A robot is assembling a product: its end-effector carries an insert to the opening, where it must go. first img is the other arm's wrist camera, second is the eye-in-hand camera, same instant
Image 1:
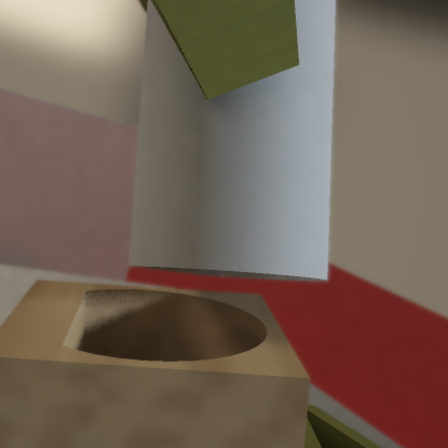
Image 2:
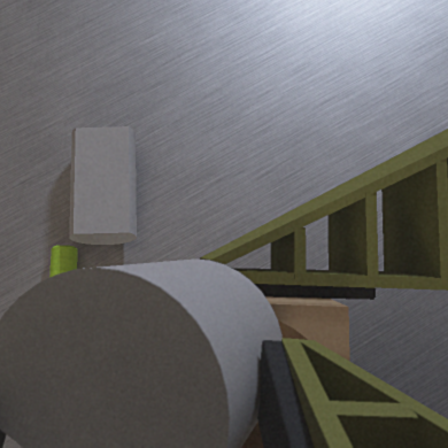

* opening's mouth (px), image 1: (146, 319)
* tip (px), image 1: (221, 273)
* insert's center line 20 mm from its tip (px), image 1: (230, 105)
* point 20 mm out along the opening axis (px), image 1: (158, 128)
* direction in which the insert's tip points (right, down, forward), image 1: [-0.07, 0.99, -0.15]
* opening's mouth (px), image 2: (248, 406)
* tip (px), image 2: (196, 347)
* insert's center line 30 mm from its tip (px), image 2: (127, 387)
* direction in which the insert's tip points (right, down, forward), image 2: [0.30, 0.18, 0.94]
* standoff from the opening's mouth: 3.7 mm
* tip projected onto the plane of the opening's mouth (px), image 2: (196, 343)
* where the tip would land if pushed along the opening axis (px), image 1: (219, 305)
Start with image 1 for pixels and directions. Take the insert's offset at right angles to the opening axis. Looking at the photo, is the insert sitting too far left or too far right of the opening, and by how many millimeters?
Too far right, 7.9 mm
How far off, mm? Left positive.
-7.9 mm
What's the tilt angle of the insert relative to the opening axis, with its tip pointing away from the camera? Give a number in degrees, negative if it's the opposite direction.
-14
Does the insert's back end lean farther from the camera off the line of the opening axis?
yes
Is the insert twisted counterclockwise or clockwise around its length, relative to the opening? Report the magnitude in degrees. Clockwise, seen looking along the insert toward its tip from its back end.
clockwise, 29°
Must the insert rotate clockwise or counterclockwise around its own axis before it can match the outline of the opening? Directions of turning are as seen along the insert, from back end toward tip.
counterclockwise
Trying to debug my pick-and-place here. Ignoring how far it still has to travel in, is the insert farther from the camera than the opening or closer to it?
Farther
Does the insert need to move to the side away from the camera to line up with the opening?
No
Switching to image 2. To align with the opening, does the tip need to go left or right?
right
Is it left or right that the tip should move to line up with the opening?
right
